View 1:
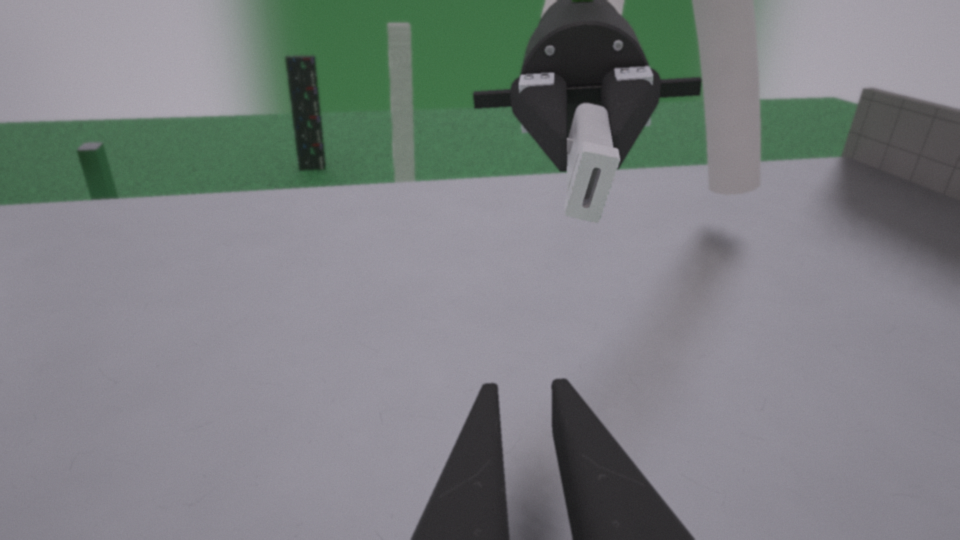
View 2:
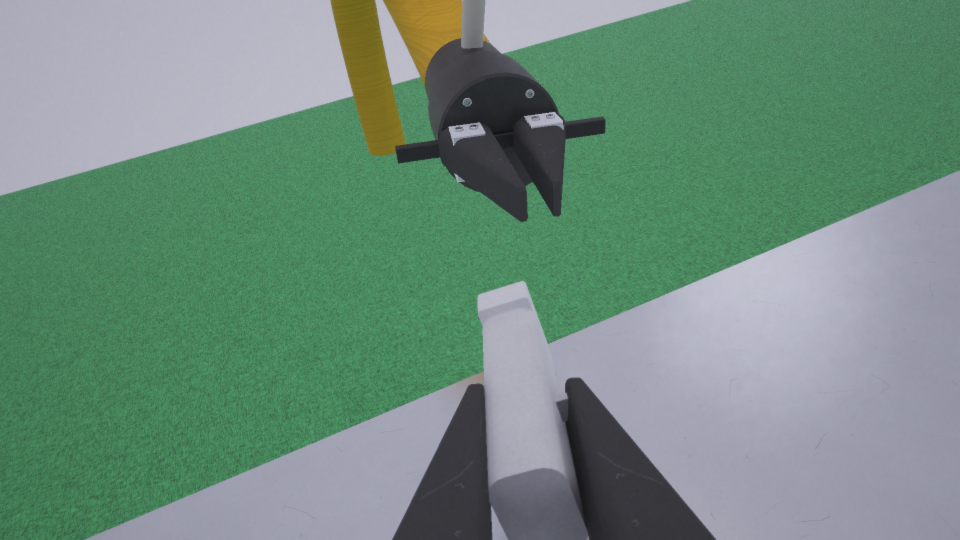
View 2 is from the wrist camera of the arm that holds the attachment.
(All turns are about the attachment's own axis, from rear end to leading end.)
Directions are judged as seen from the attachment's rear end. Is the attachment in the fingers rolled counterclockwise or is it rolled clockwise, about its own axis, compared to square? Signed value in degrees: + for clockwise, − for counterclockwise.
-16
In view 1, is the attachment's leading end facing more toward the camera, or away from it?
Toward
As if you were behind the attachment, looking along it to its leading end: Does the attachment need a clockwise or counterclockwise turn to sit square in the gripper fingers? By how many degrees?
Clockwise, 16 deg
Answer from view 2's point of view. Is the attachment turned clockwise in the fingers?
No
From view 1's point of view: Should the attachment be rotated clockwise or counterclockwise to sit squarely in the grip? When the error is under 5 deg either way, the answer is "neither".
Counterclockwise
